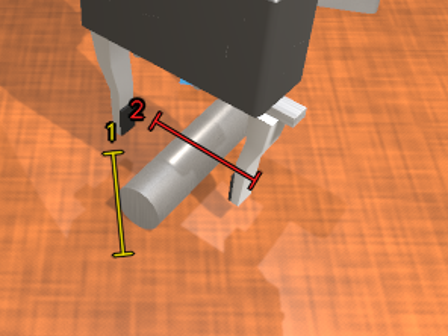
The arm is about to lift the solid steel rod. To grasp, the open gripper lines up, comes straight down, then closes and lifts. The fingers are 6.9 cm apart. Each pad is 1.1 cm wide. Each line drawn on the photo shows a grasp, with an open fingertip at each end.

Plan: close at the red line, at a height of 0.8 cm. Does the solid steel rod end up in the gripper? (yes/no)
yes
